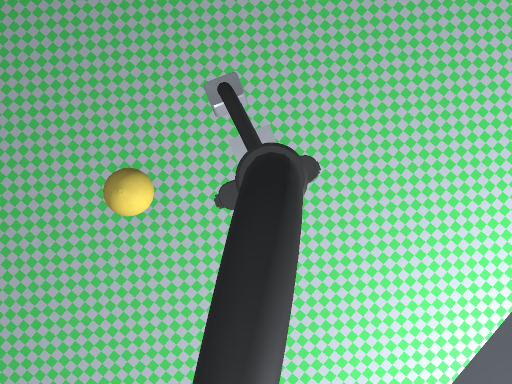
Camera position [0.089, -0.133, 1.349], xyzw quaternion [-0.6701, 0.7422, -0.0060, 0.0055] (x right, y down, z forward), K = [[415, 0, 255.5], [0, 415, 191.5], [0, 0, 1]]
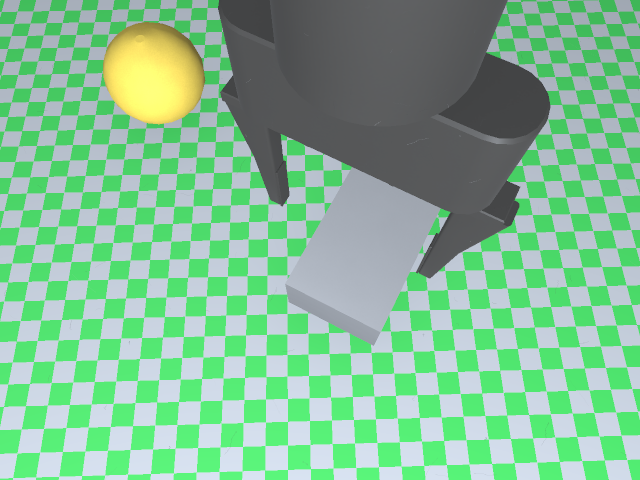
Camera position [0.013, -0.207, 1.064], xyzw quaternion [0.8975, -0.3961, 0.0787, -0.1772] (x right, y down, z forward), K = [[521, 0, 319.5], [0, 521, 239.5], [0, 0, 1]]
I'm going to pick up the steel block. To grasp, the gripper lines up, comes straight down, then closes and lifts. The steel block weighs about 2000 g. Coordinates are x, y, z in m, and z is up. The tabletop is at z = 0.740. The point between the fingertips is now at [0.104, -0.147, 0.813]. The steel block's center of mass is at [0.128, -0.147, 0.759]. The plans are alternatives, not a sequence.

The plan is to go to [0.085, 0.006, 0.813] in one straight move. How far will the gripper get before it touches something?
All the way

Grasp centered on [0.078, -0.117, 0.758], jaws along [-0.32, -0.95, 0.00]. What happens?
It slips out as the fingers close.
